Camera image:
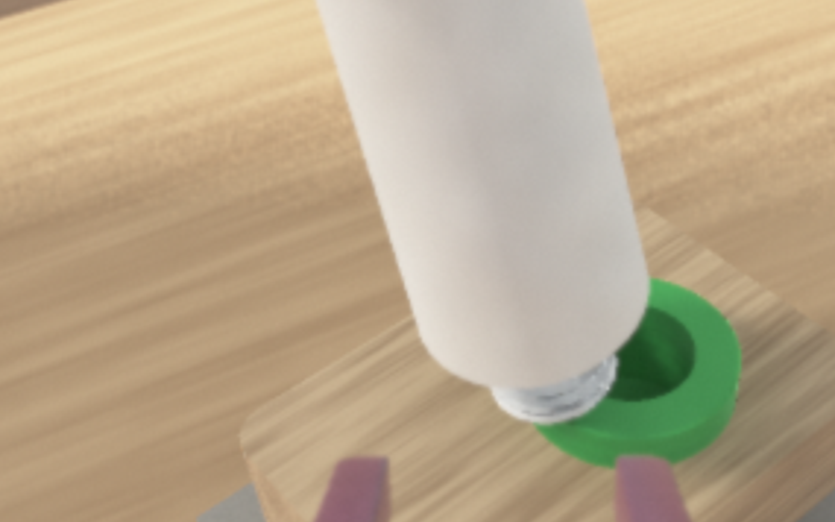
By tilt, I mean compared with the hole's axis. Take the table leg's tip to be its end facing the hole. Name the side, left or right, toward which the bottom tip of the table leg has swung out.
right

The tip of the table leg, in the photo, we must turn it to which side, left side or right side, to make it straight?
left

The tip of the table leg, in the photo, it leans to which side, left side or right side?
right

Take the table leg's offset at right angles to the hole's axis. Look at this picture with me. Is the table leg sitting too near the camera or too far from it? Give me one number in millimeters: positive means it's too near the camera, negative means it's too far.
+5.6 mm

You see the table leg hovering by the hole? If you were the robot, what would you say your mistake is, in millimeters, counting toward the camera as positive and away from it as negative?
+5.6 mm

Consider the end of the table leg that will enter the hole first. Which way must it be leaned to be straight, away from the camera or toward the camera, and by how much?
Toward the camera, 4°

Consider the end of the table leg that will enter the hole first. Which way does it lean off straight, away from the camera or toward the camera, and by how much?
Away from the camera, 4°

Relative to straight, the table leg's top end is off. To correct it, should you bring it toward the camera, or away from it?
away

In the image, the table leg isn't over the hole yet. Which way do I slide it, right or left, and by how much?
Right, 9.5 mm

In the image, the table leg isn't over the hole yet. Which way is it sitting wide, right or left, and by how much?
Left, 9.5 mm

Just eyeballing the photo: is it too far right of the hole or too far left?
It's too far left.
